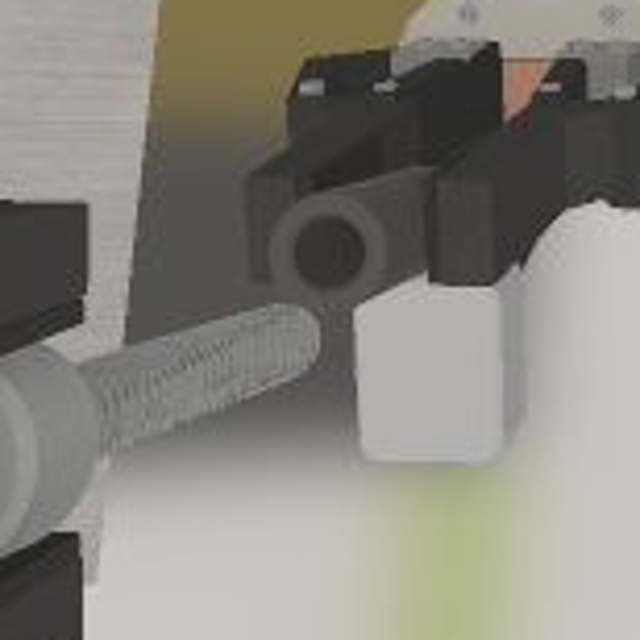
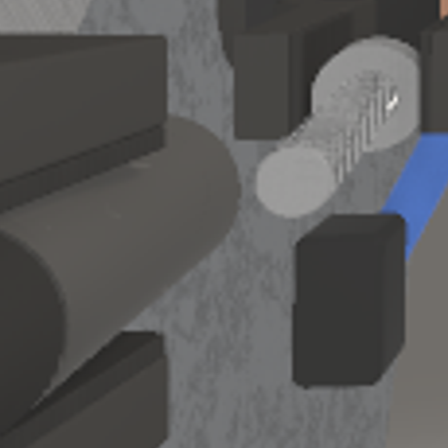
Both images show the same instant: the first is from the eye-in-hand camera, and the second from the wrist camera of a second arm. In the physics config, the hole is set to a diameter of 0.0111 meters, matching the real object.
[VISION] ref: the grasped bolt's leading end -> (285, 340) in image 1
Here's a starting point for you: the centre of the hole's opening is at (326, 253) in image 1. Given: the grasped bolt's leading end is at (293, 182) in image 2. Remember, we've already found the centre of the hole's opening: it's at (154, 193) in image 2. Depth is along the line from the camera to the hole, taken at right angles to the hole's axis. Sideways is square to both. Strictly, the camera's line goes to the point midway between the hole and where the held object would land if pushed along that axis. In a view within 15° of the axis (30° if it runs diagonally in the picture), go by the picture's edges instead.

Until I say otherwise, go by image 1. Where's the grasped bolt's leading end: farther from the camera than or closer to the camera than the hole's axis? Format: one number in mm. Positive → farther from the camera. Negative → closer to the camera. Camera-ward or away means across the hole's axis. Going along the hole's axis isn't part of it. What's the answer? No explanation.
-2.7

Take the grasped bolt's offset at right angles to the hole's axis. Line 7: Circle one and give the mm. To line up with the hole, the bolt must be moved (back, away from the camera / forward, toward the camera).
Back, away from the camera, 2.7 mm

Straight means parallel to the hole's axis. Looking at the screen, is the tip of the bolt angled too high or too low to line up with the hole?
Too low

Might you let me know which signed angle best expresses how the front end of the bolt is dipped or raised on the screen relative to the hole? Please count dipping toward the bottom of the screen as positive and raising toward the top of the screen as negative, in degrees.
+4°
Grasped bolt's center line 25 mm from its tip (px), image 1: (172, 380)
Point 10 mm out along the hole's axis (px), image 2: (191, 168)
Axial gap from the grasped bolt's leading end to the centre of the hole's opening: 23.9 mm
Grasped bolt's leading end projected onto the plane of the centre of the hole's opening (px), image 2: (222, 244)
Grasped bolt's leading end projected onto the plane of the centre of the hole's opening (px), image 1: (365, 301)
